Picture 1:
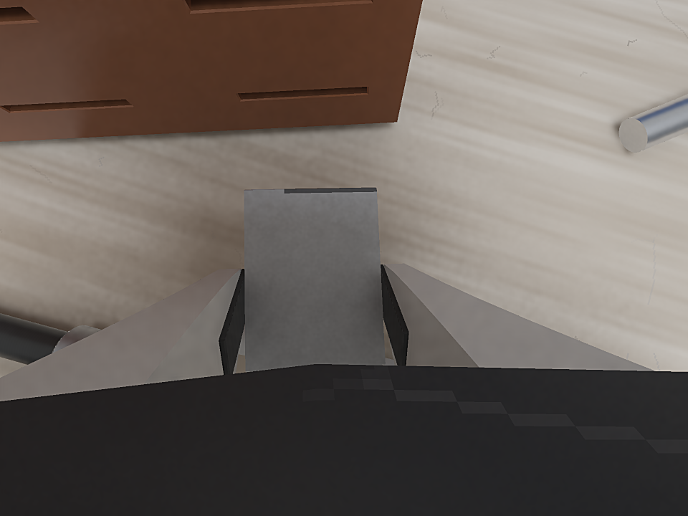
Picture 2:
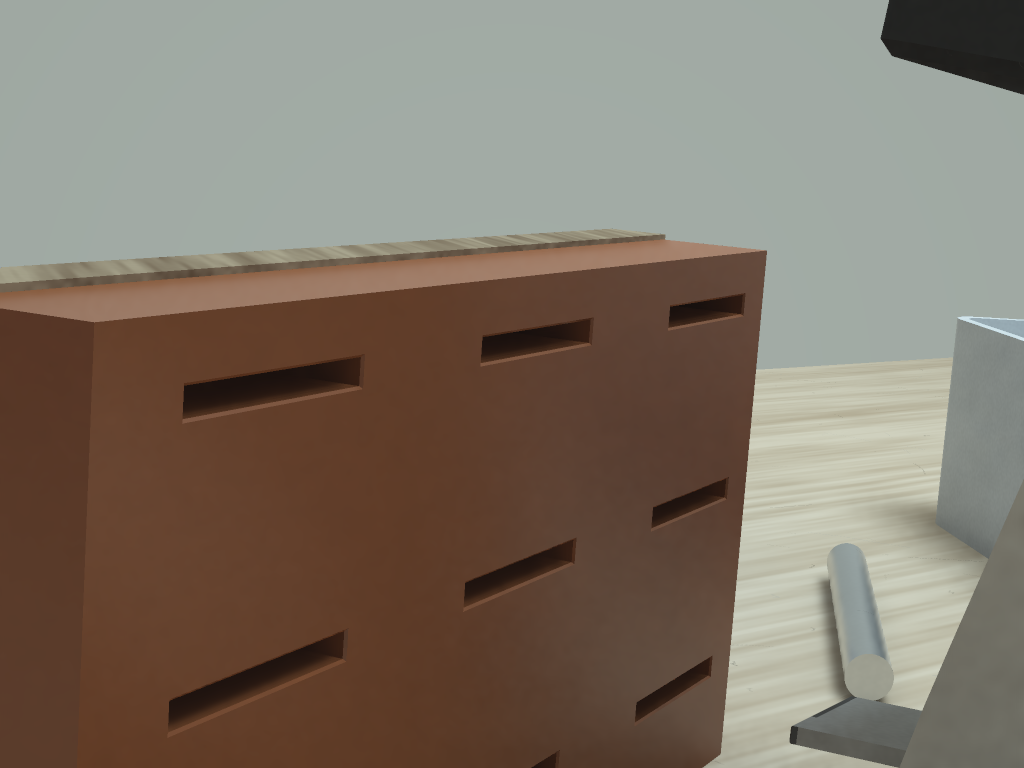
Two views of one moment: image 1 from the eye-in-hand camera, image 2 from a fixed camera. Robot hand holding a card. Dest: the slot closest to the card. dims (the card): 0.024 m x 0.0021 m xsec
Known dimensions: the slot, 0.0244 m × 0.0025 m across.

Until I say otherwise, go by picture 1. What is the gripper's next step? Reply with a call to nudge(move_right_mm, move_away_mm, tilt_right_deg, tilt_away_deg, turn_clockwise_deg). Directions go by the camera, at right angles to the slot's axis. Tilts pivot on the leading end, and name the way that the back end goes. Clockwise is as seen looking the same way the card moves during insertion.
nudge(-1.1, 0.1, 0, 0, -6)
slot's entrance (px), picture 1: [302, 94]
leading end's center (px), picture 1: [311, 189]
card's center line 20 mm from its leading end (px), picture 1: [314, 298]
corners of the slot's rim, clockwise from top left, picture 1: [237, 94], [367, 87], [367, 94], [241, 100]
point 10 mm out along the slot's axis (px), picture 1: [304, 144]
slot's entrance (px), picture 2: [675, 689]
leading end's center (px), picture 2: [820, 718]
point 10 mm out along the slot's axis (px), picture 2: [750, 705]
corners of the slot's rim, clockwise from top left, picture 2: [637, 703], [711, 657], [710, 675], [635, 723]
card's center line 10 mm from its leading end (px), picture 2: [901, 735]
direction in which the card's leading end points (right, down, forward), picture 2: [-0.89, -0.13, 0.44]
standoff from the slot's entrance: 18.7 mm
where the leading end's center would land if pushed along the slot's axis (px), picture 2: [678, 687]
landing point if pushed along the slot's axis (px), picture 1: [308, 93]
